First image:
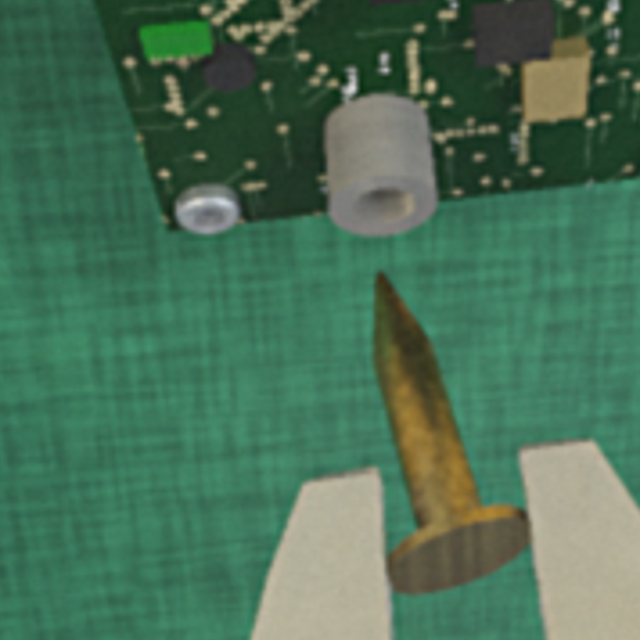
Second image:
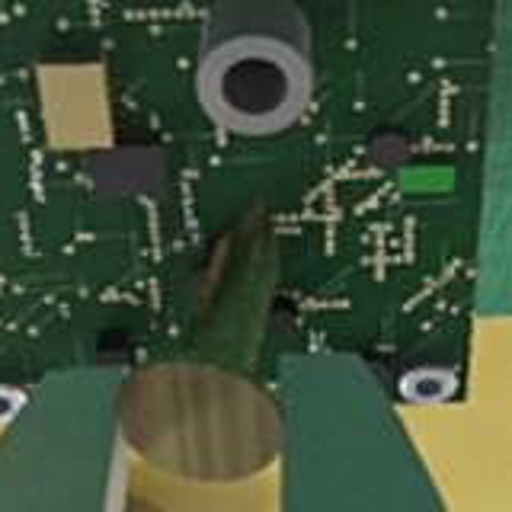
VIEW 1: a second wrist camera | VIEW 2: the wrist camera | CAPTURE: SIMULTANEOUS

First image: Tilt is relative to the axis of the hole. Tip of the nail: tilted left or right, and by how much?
Left by 10°

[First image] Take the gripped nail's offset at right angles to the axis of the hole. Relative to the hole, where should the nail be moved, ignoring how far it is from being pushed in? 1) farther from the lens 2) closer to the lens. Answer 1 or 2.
1

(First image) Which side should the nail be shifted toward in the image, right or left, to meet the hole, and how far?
Right, 0.9 mm

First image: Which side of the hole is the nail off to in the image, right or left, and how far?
Left, 0.9 mm
